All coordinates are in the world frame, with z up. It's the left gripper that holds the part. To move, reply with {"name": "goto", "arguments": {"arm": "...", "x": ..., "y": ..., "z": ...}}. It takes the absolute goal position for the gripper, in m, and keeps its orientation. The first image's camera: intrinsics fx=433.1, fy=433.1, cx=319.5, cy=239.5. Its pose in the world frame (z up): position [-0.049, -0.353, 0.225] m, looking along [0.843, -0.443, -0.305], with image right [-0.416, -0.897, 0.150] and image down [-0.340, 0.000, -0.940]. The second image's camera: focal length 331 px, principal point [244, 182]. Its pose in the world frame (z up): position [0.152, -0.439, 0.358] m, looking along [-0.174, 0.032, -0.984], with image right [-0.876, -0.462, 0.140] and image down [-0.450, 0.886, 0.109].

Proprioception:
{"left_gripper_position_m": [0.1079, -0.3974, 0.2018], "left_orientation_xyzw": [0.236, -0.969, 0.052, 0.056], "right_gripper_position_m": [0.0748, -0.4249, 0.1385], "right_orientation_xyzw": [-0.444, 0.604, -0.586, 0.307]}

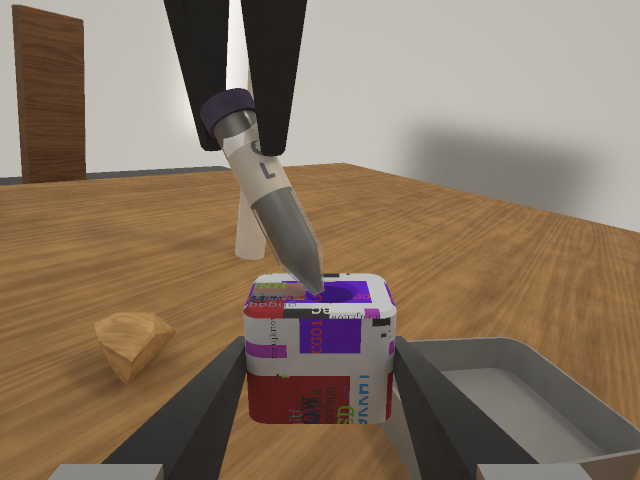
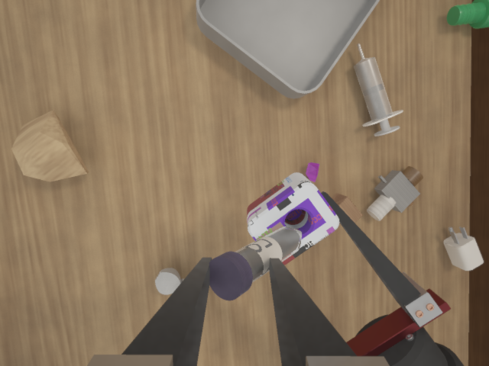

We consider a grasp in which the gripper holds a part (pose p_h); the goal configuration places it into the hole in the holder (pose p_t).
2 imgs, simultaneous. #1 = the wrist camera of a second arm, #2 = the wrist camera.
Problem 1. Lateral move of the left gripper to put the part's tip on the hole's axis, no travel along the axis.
{"name": "goto", "arguments": {"arm": "left", "x": 0.1111, "y": -0.4031, "z": 0.2023}}
